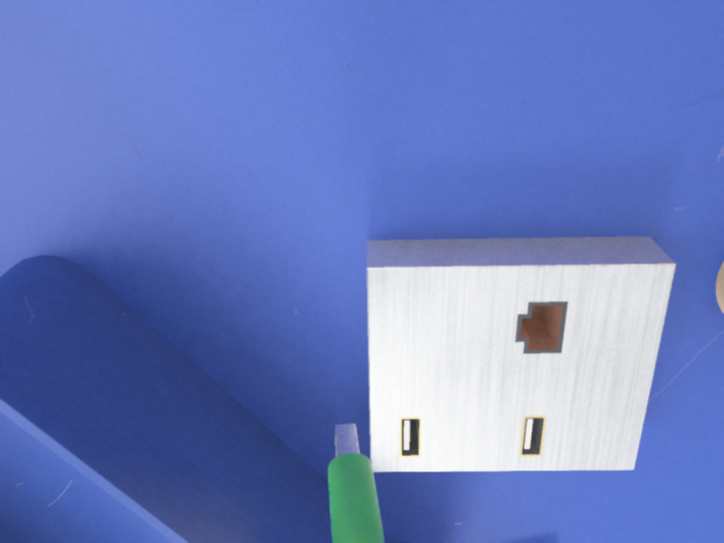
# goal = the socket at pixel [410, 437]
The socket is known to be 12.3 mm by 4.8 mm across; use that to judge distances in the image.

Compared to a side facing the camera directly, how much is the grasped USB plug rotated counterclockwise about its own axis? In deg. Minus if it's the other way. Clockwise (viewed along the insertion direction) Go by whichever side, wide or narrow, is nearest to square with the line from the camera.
-4
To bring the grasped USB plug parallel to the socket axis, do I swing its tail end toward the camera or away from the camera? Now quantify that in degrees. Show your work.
If it were straight, the grasped USB plug would be seen about 40° from end-on
It's seen about 41° from end-on
Its tail end leans 41 - 40 = 1° away from the camera, so its tip points toward the camera
So: toward, 1 degree
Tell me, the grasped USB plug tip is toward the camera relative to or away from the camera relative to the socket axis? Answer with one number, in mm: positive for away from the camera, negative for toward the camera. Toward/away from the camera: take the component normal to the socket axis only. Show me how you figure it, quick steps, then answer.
Tip at [345, 445], socket at [410, 437]
Gap along the axis ≈ 23.1 mm
Pushed straight in, it lands at [348, 383]
Its miss has a component of 54.7 px toward the camera
Scale that way ≈ 3.17 px/mm
Offset = 54.7 / 3.17 = 17.3 mm
So: -17.3
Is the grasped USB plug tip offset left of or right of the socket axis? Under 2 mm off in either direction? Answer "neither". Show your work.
Tip at [345, 445], socket at [410, 437]
Gap along the axis ≈ 23.1 mm
Pushed straight in, it lands at [348, 383]
Its miss has a component of 60.4 px left
Scale that way ≈ 3.91 px/mm
Offset = 60.4 / 3.91 = 15.4 mm
So: left
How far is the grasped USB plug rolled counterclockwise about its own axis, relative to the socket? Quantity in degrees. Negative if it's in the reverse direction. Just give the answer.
0
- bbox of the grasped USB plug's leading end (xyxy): [334, 422, 356, 466]
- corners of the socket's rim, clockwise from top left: [401, 418], [419, 418], [419, 455], [401, 455]
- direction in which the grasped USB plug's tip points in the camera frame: [-0.10, -0.45, 0.89]
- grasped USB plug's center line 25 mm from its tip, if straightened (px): [341, 535]
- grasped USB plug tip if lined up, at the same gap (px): [415, 503]
